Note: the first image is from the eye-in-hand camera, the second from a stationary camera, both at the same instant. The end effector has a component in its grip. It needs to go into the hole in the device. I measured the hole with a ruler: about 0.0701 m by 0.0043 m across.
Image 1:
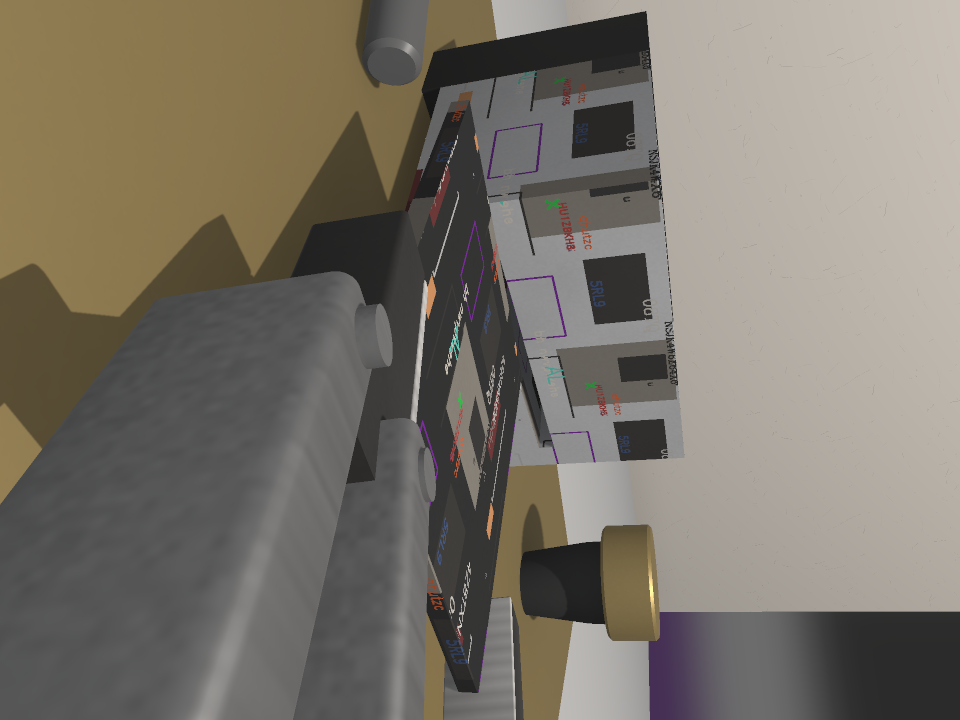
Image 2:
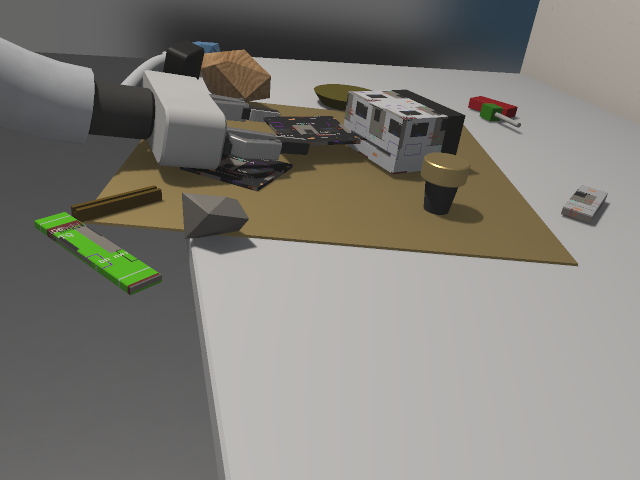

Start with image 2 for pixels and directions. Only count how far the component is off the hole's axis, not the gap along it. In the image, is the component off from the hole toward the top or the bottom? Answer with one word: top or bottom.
top
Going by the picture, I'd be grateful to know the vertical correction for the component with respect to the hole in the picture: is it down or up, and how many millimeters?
Down, 16 mm
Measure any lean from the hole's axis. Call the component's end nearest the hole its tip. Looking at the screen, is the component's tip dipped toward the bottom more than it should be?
Yes
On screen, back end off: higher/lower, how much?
Higher, 2°
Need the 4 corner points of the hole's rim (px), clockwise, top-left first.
(351, 129), (390, 153), (390, 157), (350, 133)
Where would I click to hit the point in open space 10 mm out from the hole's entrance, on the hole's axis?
(361, 143)
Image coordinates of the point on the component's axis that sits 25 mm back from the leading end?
(324, 129)
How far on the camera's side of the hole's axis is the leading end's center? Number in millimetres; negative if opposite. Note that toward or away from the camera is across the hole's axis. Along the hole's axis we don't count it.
-36
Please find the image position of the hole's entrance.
(369, 143)
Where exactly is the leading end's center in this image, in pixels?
(345, 129)
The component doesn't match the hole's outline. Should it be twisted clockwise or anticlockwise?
anticlockwise
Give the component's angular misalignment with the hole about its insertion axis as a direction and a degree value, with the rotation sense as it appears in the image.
clockwise 3 deg
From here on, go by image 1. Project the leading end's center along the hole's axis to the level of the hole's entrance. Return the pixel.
(492, 244)
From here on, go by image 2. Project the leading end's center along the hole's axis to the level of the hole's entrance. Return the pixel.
(348, 129)
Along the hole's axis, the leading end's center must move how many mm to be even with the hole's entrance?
4 mm
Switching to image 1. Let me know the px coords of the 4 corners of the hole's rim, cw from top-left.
(481, 262), (500, 259), (553, 447), (538, 447)
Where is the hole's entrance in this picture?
(522, 365)
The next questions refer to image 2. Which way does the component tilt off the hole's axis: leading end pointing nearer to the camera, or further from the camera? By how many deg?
6° nearer
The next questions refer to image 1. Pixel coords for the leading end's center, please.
(491, 255)
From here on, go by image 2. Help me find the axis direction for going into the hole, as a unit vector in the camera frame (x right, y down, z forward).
[0.86, -0.15, 0.49]
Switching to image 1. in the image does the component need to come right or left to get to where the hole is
right
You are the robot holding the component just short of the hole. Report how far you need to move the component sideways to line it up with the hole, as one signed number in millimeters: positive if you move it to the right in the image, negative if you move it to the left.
+10 mm
